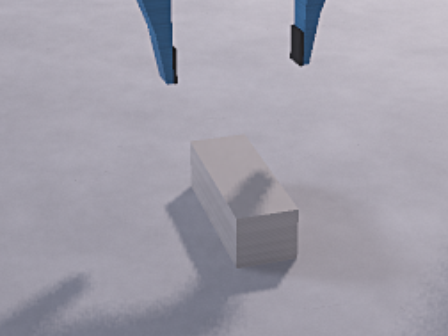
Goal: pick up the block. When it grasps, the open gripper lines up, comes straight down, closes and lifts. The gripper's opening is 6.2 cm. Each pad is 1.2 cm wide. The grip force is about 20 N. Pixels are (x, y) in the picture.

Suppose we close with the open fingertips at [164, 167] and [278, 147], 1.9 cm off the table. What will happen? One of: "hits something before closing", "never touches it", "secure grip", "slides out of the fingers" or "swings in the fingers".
secure grip
